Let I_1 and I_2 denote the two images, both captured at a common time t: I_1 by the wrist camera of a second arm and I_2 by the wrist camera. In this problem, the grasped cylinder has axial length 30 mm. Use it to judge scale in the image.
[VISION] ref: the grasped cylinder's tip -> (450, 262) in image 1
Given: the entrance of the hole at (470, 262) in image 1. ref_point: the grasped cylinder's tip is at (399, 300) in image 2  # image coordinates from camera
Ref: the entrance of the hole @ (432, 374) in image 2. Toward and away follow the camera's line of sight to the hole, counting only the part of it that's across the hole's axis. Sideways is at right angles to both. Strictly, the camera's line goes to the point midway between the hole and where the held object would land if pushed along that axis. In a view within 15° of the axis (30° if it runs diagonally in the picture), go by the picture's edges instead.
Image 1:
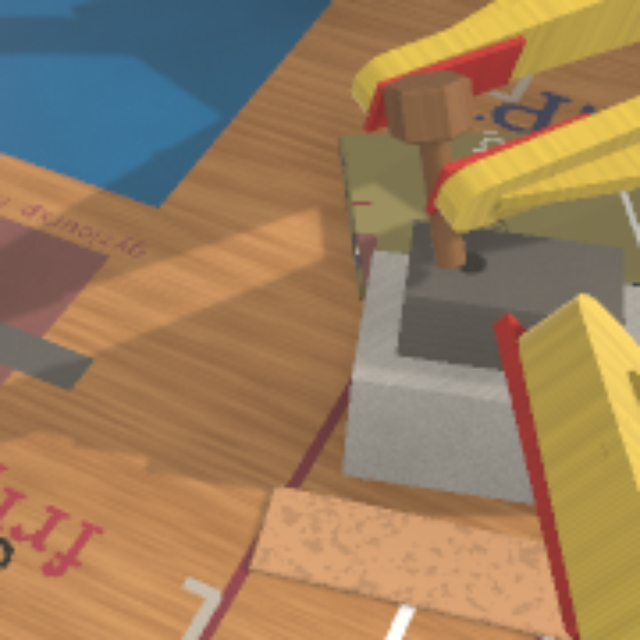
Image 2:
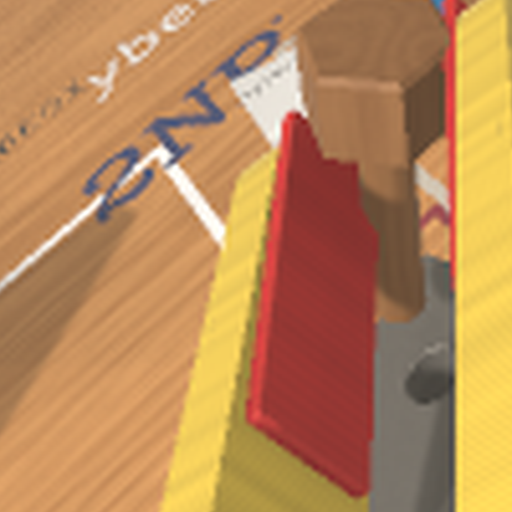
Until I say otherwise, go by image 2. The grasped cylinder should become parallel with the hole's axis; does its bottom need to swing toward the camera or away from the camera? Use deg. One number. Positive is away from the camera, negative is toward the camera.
-16
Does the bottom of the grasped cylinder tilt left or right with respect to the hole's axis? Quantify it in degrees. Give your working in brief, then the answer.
Bottom at (399, 300)
20 mm back along its center line: (383, 127)
If it were straight, that would be at (280, 143)
The difference has a component of 89.5 px right
At about 12.62 px/mm, that's 89.5 / 12.62 = 7.1 mm
Its upper end leans asin(7.1 / 20) = 21° that way, so its bottom points left
So: 21° left
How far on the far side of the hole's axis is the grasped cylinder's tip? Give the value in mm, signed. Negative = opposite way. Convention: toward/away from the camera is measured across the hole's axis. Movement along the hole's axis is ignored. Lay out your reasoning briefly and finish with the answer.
Image 2: bottom at (399, 300), hole at (432, 374)
Image 1: bottom at (450, 262), hole at (470, 262)
Let g be the gap along the axis, d the offset away from image 2's camera, and s the offset to the right in image 2
s ≈ 1.5 mm
In image 2 it looks 6.3 mm out along the axis: 0.73 g + 0.68 d - 0.01 s = 6.3
In image 1 it looks -0.6 mm out along the axis: 0.73 g - 0.65 d + 0.2 s = -0.6
Solving: g = 3.6 mm, d = 5.4 mm
So: 5.4
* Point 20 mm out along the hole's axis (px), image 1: (485, 166)
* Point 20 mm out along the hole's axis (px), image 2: (311, 216)
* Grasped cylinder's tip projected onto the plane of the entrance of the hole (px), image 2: (418, 326)
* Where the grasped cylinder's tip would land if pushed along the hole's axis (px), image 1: (448, 279)
